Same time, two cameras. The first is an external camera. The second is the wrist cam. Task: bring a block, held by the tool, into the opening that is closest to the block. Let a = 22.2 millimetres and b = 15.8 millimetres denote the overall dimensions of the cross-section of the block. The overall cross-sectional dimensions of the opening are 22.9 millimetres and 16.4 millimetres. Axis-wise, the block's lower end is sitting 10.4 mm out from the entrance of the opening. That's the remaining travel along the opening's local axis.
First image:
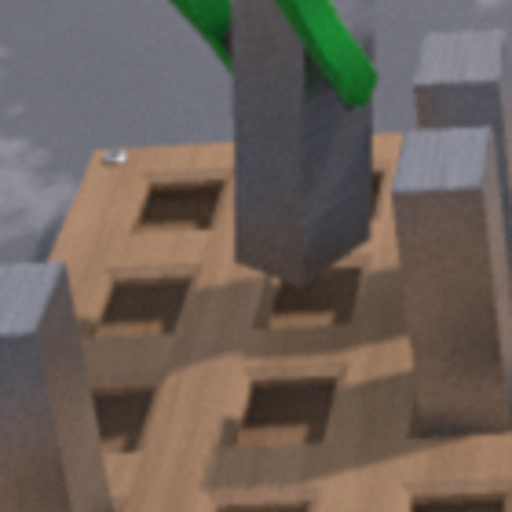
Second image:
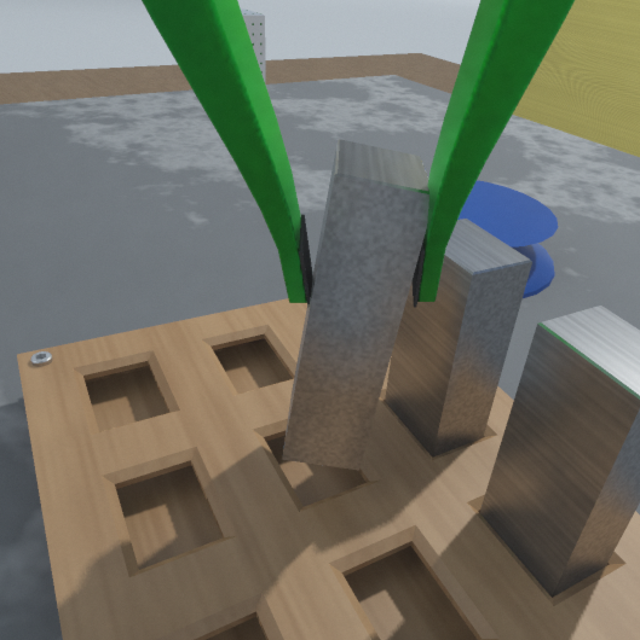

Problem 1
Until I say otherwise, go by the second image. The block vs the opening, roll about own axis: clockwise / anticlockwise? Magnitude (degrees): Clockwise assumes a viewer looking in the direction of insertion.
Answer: clockwise, 29°
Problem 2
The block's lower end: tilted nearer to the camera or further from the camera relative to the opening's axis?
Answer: nearer
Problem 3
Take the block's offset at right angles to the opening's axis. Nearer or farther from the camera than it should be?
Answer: nearer
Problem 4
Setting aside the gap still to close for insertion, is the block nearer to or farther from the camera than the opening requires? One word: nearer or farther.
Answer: nearer
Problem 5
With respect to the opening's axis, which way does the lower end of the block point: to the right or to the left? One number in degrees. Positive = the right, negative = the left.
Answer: -7
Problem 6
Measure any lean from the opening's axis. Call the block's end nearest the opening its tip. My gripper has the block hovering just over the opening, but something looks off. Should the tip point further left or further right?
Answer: Further right.
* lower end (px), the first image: (303, 252)
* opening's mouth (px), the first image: (313, 290)
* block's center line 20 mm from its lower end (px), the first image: (303, 160)
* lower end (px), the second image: (322, 430)
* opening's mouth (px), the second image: (315, 453)
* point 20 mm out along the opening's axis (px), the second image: (319, 387)
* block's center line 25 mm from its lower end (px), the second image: (344, 334)
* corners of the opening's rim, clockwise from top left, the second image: (263, 432), (324, 413), (370, 476), (303, 501)
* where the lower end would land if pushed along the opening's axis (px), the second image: (320, 463)
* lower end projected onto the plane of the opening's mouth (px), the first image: (310, 299)
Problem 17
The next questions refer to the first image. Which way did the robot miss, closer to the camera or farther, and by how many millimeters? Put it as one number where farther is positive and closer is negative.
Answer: -3.1 mm
